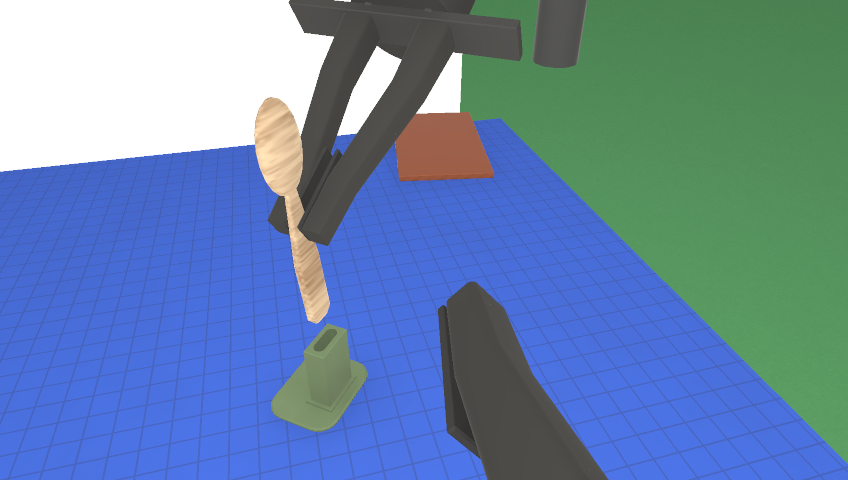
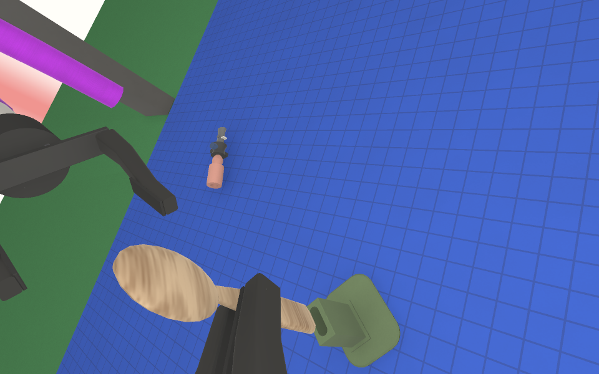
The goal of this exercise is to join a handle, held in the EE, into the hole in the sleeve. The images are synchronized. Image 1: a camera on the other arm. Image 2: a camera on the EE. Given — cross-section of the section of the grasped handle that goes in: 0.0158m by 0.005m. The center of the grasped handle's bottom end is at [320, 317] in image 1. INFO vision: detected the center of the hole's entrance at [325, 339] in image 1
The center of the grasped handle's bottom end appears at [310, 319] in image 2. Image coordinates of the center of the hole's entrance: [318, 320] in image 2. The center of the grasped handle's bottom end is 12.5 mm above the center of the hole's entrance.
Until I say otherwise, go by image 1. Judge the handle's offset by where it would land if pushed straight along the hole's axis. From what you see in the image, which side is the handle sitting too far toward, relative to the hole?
The left
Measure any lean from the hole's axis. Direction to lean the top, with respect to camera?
Toward the camera.
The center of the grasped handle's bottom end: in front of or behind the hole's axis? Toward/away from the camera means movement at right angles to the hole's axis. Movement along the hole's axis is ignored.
Behind
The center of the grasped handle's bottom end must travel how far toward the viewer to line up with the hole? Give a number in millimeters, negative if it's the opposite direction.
3.4
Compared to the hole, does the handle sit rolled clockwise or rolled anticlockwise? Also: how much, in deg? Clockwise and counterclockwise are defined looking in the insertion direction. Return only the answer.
Clockwise, 1 degree
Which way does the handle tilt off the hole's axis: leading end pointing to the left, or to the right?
Right
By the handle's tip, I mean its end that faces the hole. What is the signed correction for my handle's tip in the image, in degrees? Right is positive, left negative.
-4°
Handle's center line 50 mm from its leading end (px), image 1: [300, 231]
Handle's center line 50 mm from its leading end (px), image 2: [249, 303]
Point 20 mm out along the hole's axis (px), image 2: [296, 317]
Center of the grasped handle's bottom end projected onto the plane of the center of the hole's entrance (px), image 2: [323, 321]
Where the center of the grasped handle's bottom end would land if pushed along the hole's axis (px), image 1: [322, 335]
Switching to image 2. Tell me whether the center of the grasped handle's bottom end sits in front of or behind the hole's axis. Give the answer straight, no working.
In front
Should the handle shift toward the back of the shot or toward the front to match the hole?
Toward the back
